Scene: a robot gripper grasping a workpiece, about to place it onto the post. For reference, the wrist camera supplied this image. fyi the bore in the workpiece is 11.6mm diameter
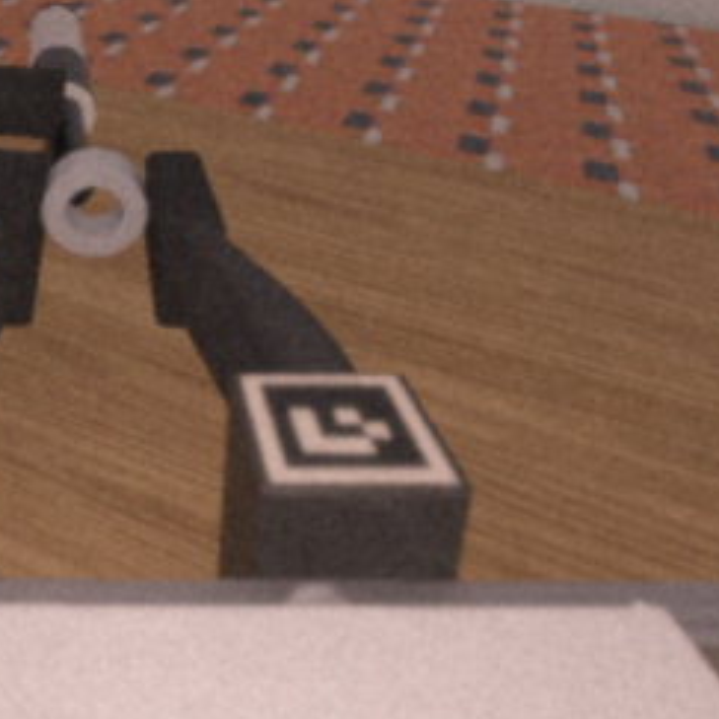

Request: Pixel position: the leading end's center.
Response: (94, 192)
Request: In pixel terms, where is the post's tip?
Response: (69, 185)
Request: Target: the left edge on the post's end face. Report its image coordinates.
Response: (43, 188)
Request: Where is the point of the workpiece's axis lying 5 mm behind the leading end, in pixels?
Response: (94, 204)
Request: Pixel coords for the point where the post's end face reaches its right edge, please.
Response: (94, 182)
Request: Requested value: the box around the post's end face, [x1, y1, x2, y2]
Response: [43, 162, 94, 208]
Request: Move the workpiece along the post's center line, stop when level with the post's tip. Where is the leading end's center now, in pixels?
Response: (93, 180)
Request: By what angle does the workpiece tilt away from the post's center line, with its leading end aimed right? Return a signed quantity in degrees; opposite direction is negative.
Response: 4
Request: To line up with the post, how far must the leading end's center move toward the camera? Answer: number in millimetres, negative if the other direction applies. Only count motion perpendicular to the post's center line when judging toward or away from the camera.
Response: -0.5
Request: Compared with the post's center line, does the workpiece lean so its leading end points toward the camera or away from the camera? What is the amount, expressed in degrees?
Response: Toward, 3 degrees
